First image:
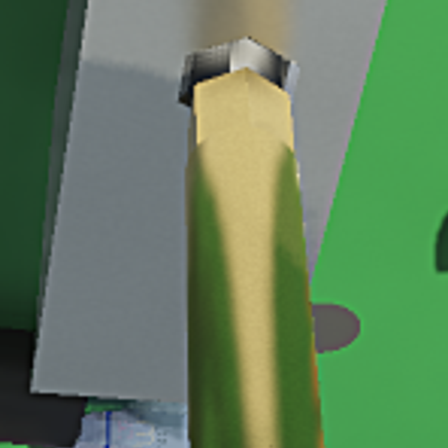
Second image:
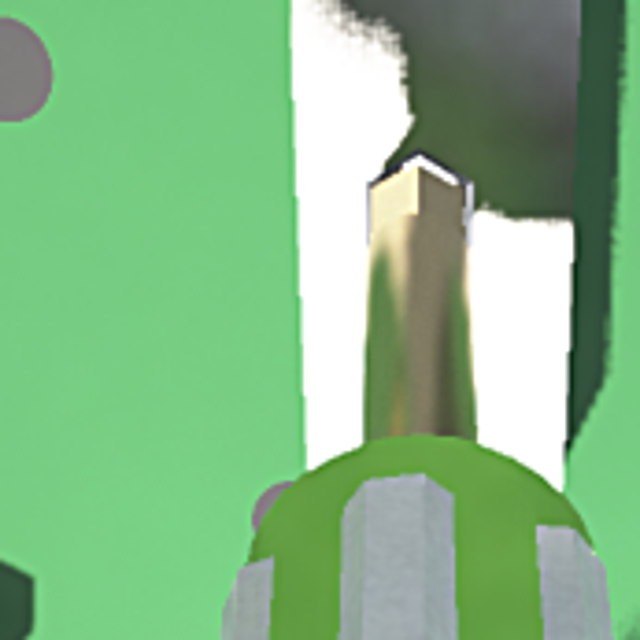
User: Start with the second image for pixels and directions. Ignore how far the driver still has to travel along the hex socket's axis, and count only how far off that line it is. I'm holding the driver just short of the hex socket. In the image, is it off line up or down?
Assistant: up

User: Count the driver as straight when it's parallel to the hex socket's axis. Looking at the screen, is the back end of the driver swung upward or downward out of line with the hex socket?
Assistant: downward

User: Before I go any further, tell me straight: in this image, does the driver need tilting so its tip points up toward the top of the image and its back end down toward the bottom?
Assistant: No
